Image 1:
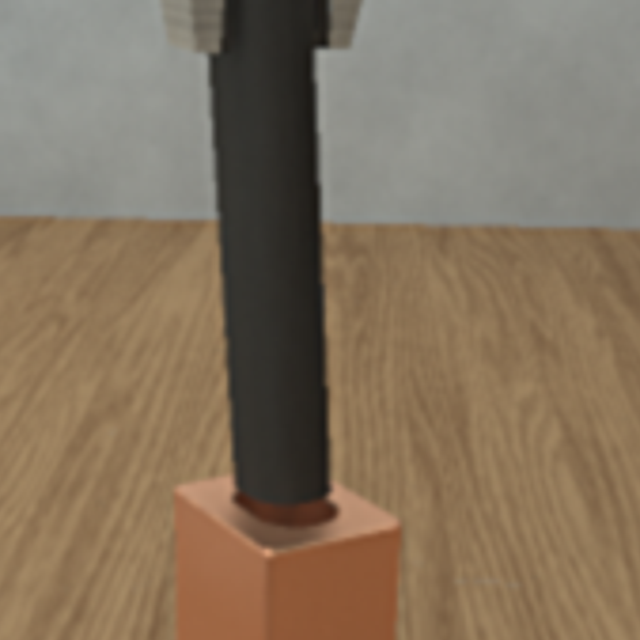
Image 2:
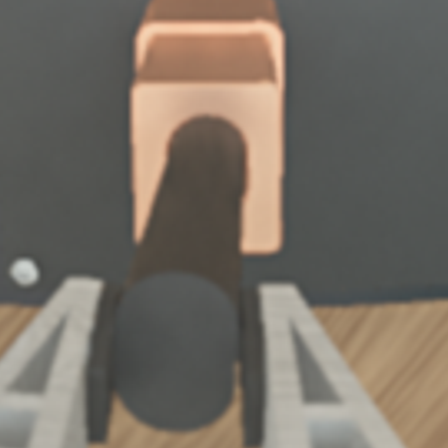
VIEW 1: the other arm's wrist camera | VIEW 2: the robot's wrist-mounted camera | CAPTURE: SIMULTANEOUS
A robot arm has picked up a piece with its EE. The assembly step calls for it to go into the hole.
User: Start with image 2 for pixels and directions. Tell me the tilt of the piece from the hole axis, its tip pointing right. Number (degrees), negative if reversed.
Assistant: 2
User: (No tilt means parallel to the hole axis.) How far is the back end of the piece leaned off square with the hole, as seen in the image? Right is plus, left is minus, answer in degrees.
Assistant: -2°
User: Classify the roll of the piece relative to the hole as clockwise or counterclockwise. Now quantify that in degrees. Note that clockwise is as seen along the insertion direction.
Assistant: Clockwise, 2 deg
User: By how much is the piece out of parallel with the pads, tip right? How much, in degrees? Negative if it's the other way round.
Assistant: 2
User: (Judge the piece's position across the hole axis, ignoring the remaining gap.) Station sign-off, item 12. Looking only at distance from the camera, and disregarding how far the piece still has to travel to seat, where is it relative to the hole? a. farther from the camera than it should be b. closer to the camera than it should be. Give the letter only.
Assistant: b
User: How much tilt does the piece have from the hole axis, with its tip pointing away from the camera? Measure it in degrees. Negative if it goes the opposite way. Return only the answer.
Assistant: 5
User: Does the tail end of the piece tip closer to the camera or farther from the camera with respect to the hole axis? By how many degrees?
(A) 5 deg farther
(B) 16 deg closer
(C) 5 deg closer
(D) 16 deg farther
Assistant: C
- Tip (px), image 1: [282, 487]
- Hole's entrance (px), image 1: [285, 503]
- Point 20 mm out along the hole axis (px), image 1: [287, 379]
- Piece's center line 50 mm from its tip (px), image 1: [265, 155]
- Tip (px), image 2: [207, 169]
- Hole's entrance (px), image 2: [207, 171]
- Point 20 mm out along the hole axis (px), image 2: [205, 215]
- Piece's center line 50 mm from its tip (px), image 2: [189, 273]
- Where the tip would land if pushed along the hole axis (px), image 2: [207, 165]
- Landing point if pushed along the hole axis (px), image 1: [281, 501]
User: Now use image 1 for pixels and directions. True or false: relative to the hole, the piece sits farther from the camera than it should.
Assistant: True
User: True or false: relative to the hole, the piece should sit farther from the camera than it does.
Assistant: False
